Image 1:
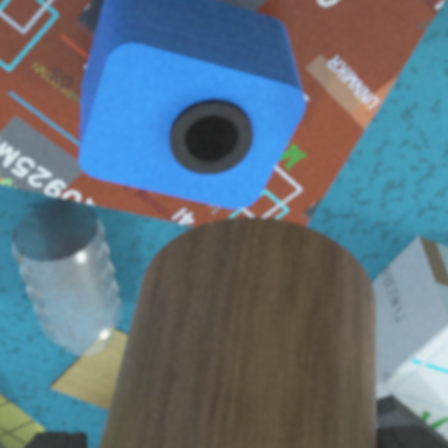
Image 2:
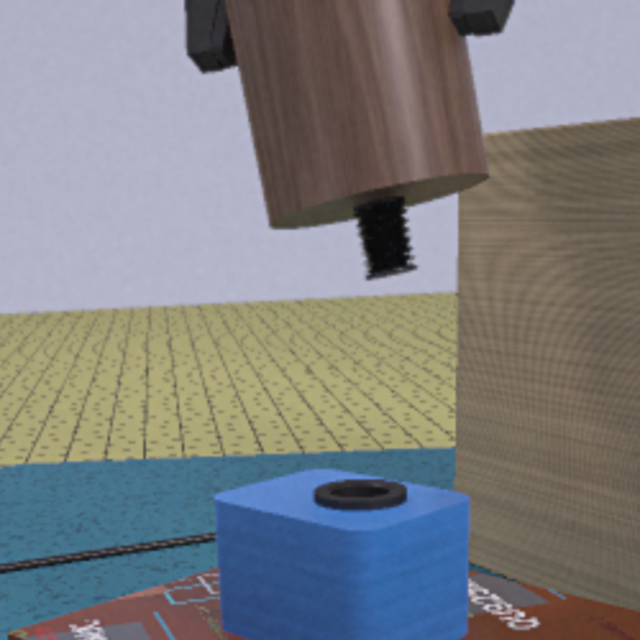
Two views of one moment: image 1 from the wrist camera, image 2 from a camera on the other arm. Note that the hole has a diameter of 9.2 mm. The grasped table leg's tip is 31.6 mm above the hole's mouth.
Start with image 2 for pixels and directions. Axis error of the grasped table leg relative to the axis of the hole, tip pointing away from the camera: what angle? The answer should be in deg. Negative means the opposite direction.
-6.9

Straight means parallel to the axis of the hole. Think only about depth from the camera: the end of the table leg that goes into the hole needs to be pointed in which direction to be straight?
Away from the camera

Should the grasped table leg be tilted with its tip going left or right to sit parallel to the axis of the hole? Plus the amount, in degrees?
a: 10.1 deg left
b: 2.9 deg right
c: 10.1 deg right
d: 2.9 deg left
a
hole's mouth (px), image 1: (211, 141)
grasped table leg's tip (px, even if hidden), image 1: (261, 260)
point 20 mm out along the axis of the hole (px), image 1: (221, 219)
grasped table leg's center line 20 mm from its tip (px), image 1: (247, 364)
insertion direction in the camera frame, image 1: [-0.03, -0.79, 0.61]
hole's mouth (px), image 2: (360, 489)
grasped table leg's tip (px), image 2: (391, 274)
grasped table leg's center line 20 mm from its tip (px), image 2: (365, 130)
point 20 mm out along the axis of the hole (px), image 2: (358, 357)
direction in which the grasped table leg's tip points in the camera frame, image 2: [0.20, 0.96, 0.20]
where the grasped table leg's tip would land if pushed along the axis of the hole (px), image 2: (392, 488)
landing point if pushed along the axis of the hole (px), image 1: (238, 129)
